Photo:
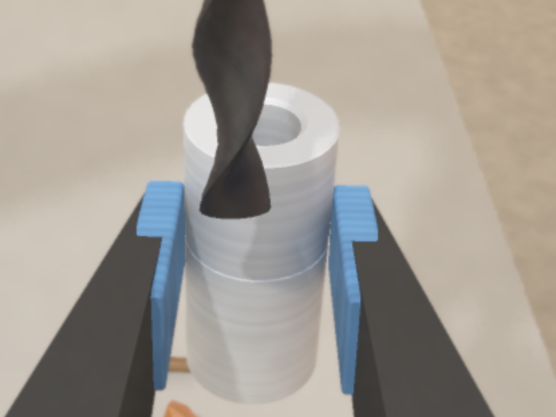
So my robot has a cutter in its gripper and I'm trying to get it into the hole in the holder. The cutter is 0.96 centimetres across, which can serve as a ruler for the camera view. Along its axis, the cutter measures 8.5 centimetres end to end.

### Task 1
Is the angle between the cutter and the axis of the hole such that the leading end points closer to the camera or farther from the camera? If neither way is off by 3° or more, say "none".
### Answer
none
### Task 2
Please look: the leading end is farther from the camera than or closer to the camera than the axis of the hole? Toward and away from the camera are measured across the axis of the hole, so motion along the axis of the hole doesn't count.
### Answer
Closer
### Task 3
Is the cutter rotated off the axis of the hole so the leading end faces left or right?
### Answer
Right
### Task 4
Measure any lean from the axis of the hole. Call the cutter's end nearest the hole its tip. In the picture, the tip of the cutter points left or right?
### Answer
right
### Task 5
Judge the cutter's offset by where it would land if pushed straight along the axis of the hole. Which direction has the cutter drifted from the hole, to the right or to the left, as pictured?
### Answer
It has drifted to the left.
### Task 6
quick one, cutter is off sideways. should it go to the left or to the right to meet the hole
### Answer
to the right
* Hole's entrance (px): (262, 120)
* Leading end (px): (235, 209)
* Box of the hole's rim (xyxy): [222, 99, 302, 142]
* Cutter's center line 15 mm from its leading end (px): (233, 113)
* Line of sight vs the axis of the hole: 57°
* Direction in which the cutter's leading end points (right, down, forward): [0.00, 0.85, 0.52]
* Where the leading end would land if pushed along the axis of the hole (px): (235, 214)
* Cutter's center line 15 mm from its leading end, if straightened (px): (237, 114)
